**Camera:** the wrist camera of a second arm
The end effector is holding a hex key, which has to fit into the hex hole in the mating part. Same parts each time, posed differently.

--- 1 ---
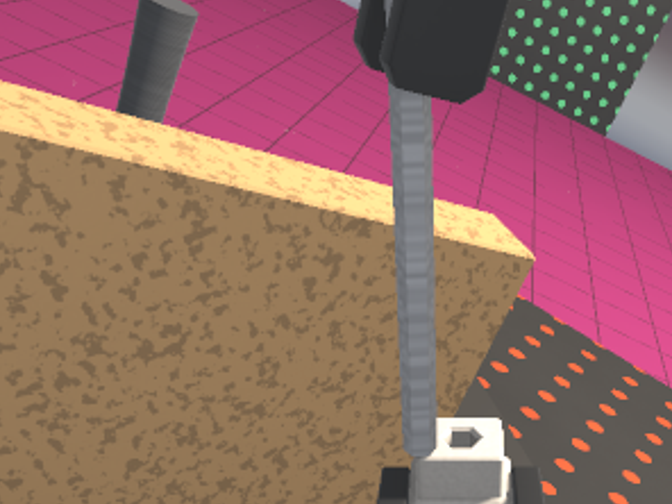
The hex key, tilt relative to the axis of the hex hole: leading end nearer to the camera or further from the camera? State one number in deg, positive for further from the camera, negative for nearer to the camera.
-1

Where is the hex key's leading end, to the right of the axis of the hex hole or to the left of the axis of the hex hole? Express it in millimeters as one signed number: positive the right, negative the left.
-5.7

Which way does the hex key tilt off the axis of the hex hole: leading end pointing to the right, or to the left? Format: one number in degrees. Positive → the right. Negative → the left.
0

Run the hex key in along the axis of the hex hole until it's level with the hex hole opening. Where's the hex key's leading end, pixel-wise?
(420, 451)

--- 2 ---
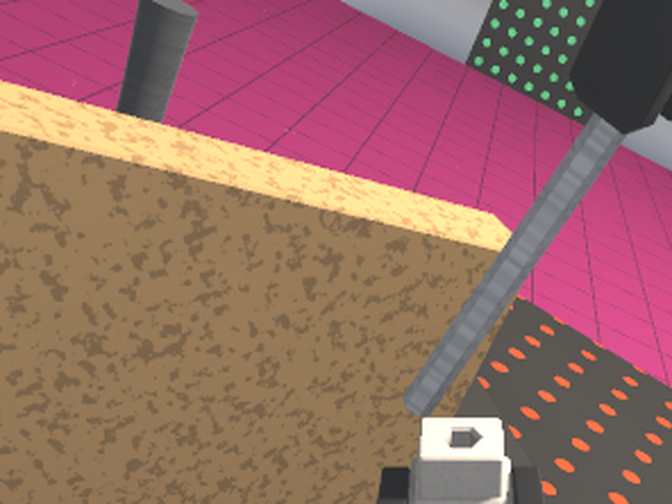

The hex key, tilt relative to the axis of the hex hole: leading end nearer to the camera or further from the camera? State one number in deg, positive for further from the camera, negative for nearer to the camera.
1

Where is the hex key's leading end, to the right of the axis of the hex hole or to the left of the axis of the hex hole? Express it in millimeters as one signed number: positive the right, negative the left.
-6.4

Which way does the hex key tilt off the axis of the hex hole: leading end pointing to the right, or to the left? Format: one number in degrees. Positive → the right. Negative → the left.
-32

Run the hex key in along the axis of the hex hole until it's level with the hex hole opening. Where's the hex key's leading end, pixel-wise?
(415, 423)

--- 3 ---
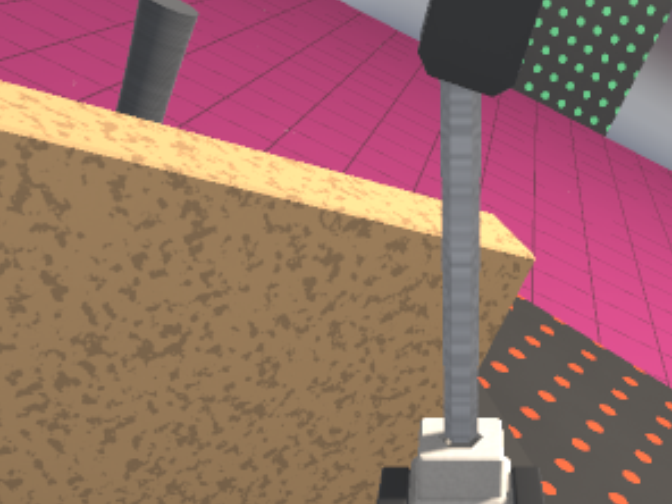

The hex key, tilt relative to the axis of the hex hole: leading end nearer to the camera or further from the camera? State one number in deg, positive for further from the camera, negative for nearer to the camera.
0

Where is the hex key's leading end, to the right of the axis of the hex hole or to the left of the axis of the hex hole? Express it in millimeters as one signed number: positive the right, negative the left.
0.0

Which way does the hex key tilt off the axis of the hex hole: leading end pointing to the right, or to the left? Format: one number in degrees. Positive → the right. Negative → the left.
0

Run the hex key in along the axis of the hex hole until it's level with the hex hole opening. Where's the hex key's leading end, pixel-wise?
(460, 437)

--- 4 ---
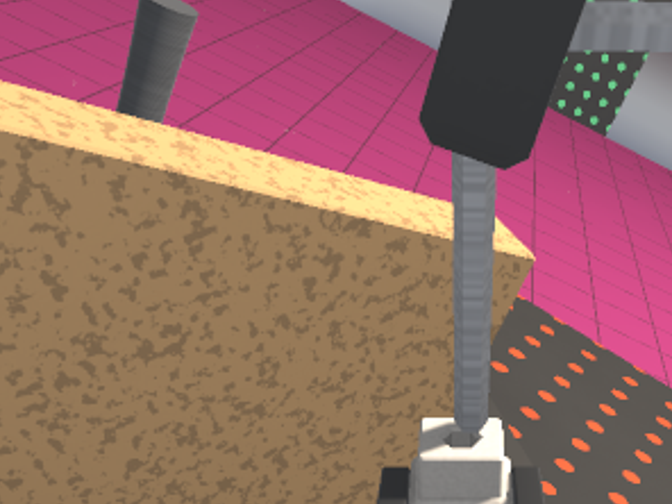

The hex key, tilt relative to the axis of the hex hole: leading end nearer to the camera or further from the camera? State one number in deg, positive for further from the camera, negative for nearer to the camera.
20

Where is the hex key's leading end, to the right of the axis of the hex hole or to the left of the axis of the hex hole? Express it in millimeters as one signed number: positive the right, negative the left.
1.4

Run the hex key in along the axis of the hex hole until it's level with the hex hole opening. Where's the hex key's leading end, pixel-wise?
(471, 426)

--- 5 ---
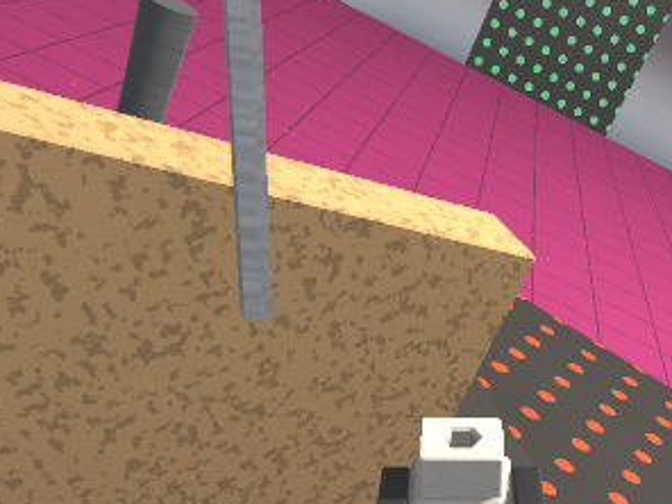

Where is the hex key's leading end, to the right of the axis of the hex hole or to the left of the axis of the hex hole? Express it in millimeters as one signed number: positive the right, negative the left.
-27.6

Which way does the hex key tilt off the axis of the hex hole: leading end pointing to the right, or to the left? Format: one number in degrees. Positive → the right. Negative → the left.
-5

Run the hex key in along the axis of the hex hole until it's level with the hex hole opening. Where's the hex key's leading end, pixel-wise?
(266, 388)

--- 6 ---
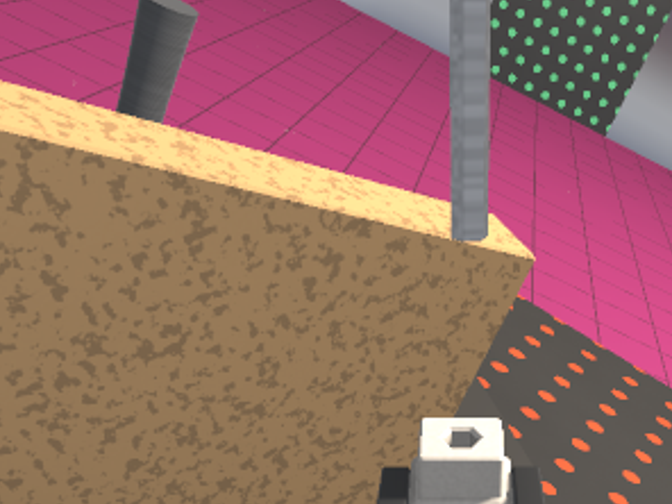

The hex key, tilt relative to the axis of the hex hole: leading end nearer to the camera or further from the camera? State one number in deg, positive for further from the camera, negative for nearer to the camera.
-10

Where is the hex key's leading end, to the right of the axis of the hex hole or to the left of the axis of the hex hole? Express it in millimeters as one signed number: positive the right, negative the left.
1.0

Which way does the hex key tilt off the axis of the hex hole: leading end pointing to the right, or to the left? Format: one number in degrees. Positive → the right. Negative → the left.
0

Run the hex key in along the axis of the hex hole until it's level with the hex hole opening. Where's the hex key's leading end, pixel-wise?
(468, 440)

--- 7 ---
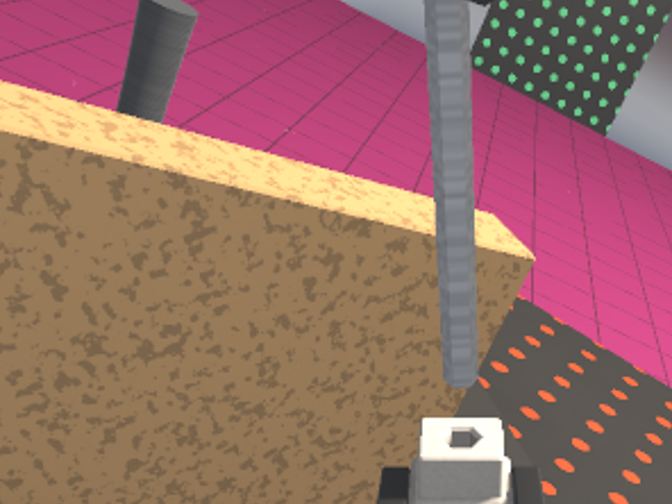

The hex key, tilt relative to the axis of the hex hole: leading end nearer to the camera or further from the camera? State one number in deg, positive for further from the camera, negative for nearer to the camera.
3

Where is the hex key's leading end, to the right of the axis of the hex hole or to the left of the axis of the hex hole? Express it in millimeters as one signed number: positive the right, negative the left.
0.0

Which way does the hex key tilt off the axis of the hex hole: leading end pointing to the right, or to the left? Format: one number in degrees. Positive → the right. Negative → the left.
2

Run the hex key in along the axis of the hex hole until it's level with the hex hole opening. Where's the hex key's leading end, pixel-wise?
(461, 442)

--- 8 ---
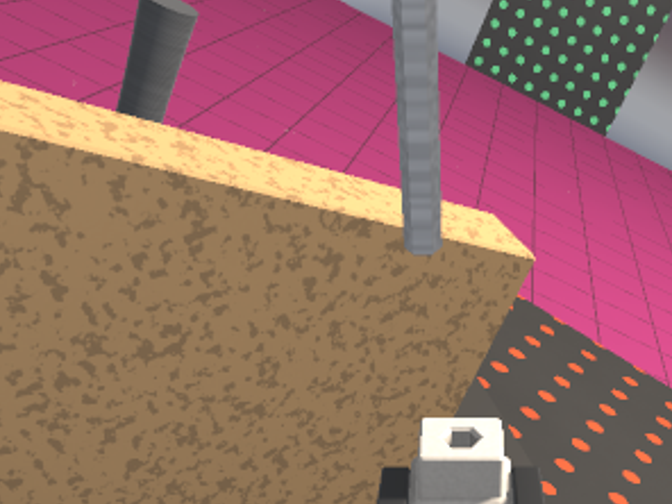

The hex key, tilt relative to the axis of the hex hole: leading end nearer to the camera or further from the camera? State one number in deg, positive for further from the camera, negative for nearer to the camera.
5

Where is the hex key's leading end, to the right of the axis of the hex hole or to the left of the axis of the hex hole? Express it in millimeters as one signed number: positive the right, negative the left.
-4.6

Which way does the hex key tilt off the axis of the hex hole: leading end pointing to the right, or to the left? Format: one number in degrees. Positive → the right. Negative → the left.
1

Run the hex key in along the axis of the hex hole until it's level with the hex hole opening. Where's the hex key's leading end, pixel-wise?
(427, 439)
